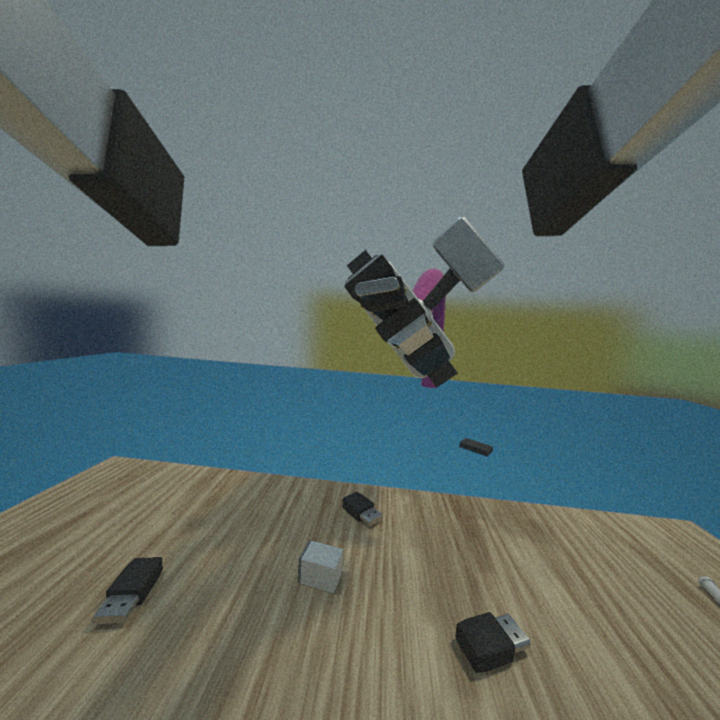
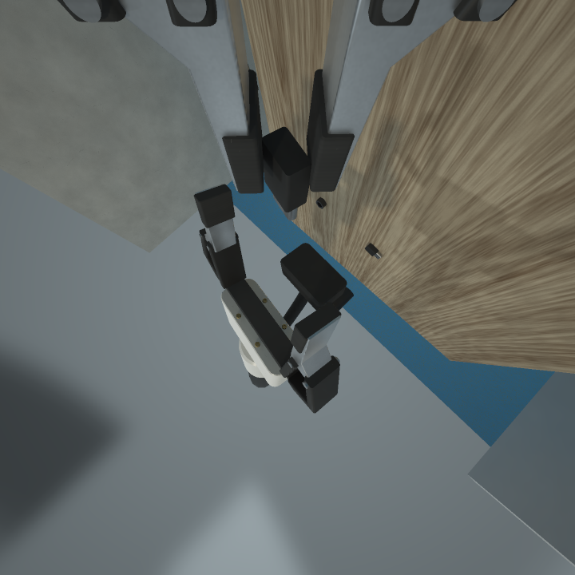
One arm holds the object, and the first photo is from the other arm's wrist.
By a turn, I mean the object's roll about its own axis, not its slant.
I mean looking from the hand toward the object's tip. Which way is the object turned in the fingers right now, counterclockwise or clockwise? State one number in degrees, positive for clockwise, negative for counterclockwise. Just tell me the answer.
-29
